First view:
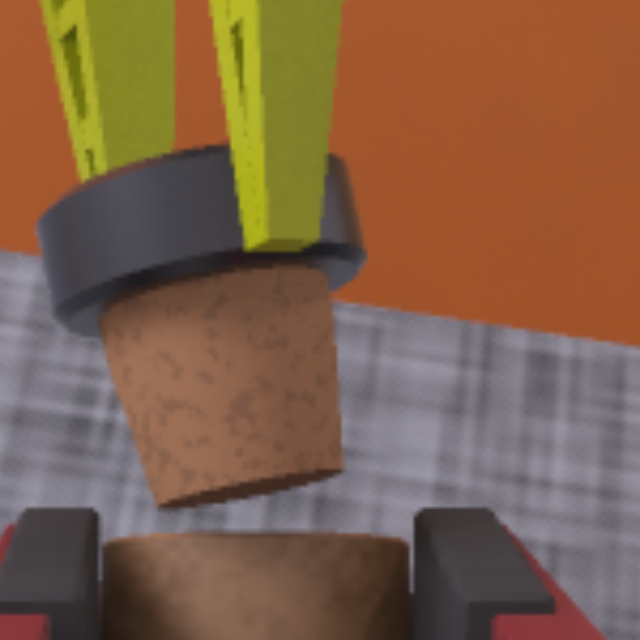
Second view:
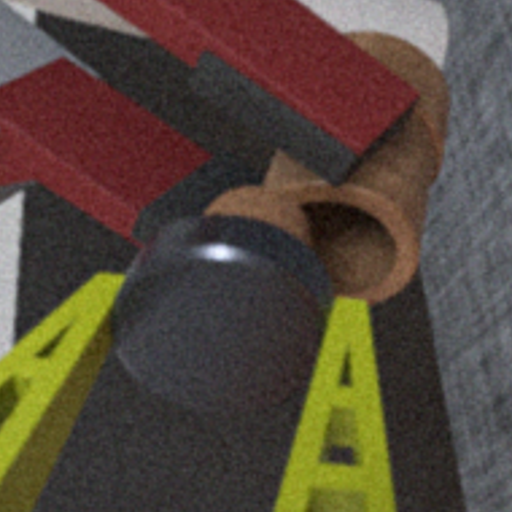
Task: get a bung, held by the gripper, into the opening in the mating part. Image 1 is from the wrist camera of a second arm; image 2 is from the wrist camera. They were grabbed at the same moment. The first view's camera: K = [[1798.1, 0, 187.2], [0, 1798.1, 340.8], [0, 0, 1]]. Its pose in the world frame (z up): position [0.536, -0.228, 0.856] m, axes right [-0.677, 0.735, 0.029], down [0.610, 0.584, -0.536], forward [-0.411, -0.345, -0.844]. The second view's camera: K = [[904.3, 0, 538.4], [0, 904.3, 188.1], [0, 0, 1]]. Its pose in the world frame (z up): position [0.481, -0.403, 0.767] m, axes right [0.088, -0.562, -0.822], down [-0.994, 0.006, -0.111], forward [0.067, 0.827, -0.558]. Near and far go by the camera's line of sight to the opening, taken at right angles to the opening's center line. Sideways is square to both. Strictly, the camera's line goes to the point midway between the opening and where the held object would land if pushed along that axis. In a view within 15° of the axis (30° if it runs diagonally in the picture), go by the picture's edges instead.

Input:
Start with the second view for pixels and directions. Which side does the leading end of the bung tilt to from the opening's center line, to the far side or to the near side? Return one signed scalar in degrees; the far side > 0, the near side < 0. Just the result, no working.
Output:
11

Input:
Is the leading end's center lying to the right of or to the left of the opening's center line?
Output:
left

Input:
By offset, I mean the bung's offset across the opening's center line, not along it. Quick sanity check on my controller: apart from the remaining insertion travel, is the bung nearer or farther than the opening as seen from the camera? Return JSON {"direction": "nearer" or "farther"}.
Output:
{"direction": "nearer"}

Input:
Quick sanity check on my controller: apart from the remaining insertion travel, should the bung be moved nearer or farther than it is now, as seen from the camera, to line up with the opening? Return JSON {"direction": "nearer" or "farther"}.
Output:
{"direction": "farther"}
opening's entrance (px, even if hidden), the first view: (255, 542)
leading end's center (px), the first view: (250, 489)
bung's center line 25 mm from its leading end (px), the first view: (192, 197)
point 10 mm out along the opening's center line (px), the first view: (254, 429)
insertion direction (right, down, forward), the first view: [0.00, 0.98, -0.19]
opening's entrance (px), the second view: (333, 249)
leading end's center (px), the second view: (257, 232)
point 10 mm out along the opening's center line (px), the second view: (321, 294)
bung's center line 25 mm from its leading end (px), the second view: (220, 336)
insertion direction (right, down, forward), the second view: [0.01, -0.63, 0.78]
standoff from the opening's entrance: 3.4 mm
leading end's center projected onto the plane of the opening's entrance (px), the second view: (263, 217)
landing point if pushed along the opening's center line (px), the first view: (250, 531)

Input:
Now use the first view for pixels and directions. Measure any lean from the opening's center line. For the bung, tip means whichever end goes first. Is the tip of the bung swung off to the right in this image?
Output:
Yes.

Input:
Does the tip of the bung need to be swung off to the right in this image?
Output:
No.
